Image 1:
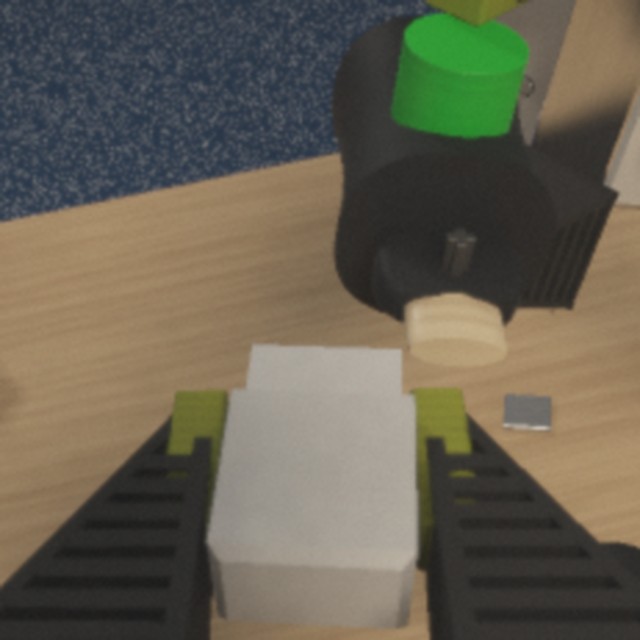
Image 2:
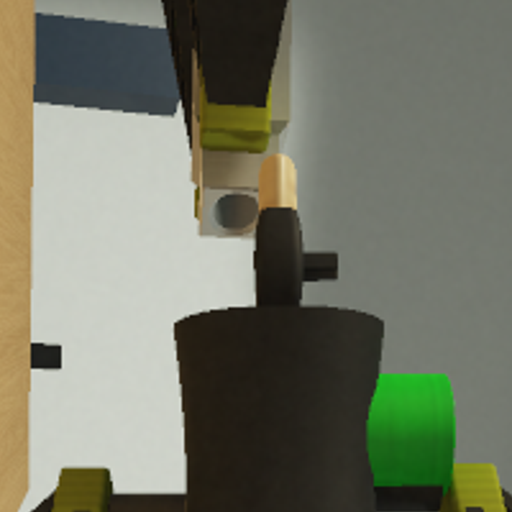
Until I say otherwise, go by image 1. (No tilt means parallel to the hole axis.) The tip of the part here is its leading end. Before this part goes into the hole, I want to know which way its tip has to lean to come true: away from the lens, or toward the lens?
Toward the lens

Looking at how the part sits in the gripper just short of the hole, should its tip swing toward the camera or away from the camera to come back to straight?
Its tip should swing 2° toward the camera.

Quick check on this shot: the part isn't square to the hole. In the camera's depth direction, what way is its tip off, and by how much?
Away from the camera, 2°

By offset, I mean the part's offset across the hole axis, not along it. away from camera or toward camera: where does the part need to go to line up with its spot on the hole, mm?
away from camera, 4.1 mm

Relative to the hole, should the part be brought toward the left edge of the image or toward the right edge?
It should be brought toward the left edge.

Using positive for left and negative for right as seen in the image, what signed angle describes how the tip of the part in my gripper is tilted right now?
-3°
